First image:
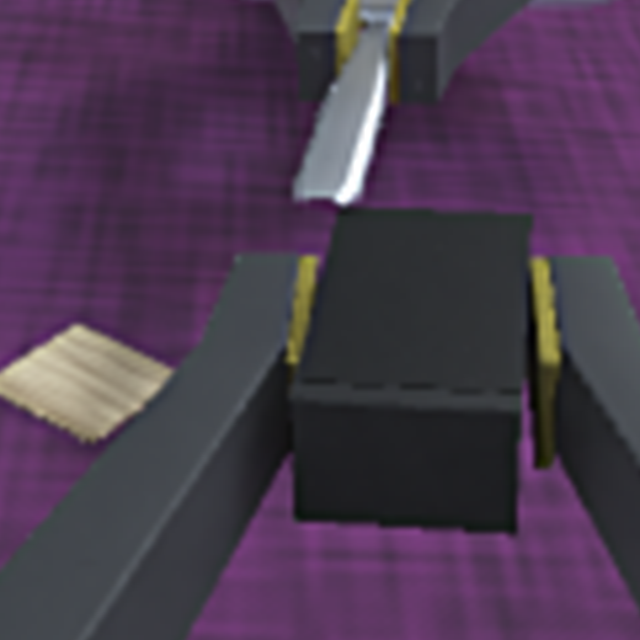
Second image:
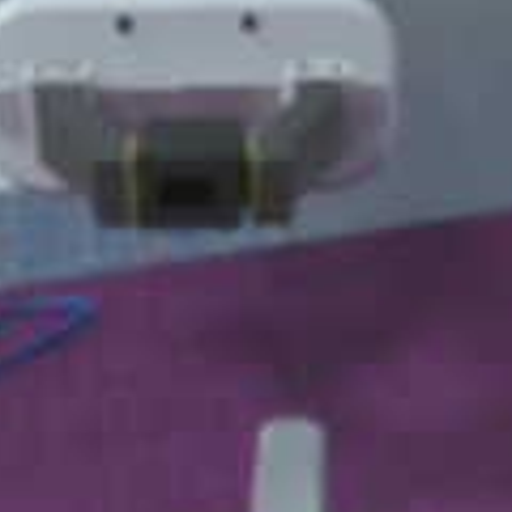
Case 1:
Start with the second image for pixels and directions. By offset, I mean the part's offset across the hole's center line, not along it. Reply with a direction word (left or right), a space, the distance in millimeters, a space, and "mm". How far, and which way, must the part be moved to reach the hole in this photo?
left 25.5 mm
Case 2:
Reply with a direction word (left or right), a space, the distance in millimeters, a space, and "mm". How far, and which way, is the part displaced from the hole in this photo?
right 25.5 mm
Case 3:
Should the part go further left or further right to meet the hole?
left
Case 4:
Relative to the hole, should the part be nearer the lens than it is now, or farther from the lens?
Nearer
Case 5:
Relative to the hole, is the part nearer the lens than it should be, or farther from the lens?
Farther
